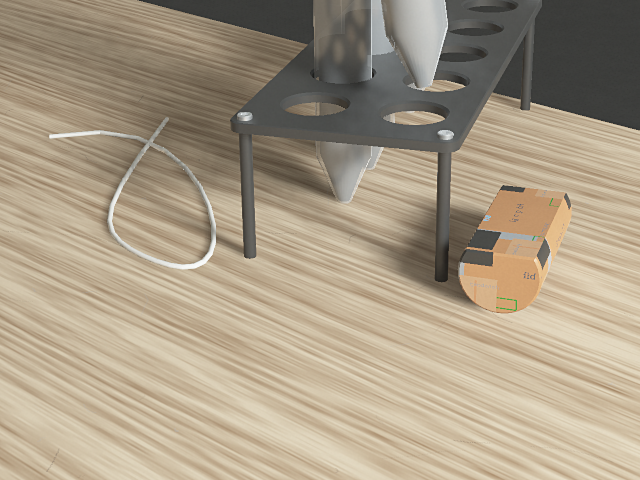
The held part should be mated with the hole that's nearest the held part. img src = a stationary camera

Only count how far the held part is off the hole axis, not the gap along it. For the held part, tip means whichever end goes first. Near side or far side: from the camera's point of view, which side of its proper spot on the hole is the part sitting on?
Far side
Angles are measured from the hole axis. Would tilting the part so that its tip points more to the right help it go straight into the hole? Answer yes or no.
no
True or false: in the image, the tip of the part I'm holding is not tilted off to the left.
True
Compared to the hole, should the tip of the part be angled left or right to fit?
Left.
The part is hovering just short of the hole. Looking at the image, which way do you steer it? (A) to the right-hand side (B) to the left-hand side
B
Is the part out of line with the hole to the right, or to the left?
right
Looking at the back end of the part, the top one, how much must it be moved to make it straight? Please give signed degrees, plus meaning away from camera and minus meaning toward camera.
-9°
